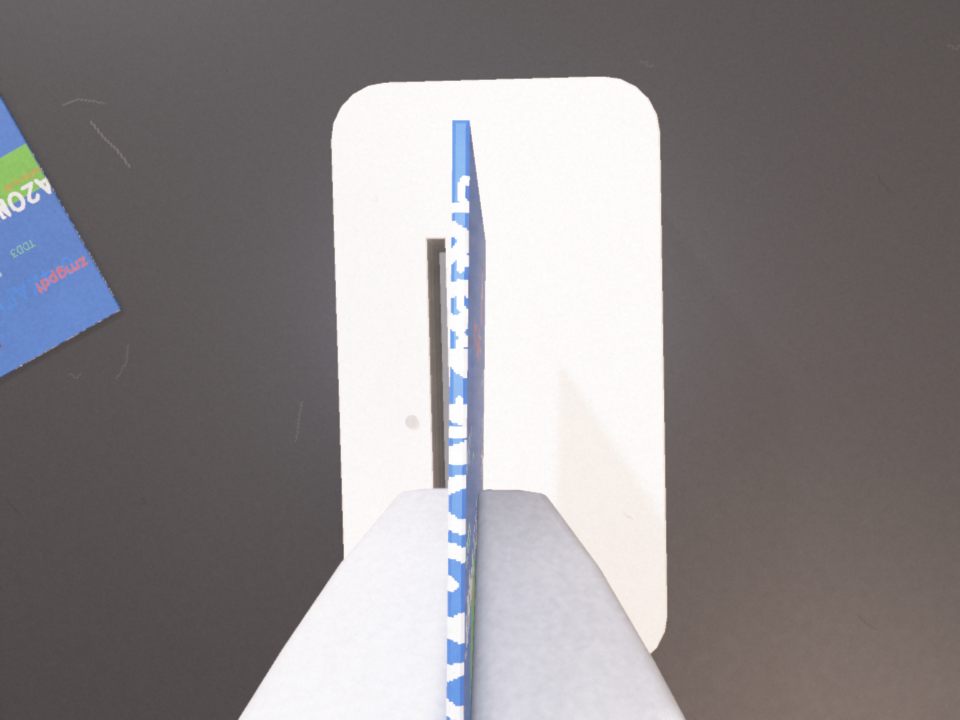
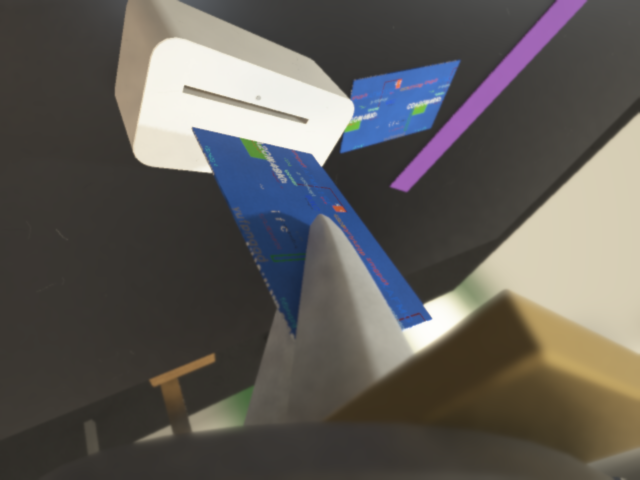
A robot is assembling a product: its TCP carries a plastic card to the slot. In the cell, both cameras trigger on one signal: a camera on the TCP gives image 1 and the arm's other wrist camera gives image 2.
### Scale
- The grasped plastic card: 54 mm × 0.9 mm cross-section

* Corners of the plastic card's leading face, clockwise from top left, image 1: [479, 253], [486, 253], [481, 618], [475, 618]
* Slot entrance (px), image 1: [440, 420]
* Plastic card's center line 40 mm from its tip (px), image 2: [306, 215]
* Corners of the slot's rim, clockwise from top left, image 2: [184, 85], [309, 119], [306, 124], [182, 92]
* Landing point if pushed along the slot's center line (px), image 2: [246, 121]

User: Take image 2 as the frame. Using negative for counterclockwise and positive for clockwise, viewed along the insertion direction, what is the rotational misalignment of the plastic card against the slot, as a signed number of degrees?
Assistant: +2°

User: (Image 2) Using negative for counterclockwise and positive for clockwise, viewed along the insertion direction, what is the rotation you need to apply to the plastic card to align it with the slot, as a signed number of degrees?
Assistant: -2°
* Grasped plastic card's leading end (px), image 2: [260, 142]
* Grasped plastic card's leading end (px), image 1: [480, 437]
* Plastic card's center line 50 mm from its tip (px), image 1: [472, 507]
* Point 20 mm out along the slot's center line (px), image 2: [274, 137]
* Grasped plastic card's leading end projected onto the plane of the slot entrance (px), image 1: [482, 425]
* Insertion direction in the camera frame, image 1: [0.02, -0.05, 1.00]

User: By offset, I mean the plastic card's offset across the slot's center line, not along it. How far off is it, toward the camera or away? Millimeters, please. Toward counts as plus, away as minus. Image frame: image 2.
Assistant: -3.2 mm

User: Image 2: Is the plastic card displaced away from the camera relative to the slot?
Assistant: Yes
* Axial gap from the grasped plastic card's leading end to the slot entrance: 14.4 mm
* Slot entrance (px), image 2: [254, 107]
